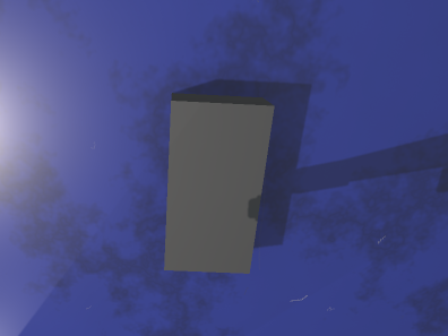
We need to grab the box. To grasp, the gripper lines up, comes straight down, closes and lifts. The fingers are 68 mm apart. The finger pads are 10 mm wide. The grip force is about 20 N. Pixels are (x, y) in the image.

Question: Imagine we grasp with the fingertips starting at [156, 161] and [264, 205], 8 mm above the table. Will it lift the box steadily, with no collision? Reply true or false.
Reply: true
